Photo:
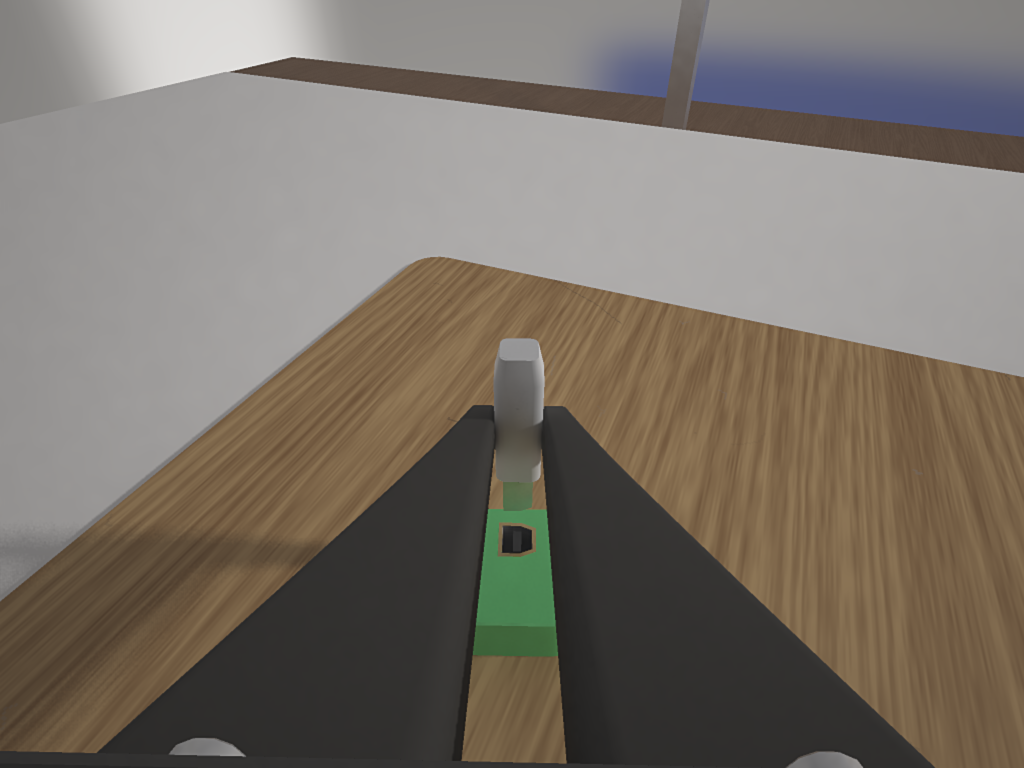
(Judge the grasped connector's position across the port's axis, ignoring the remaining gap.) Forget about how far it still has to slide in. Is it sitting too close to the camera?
No
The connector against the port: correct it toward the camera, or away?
toward the camera
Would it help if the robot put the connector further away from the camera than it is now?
No
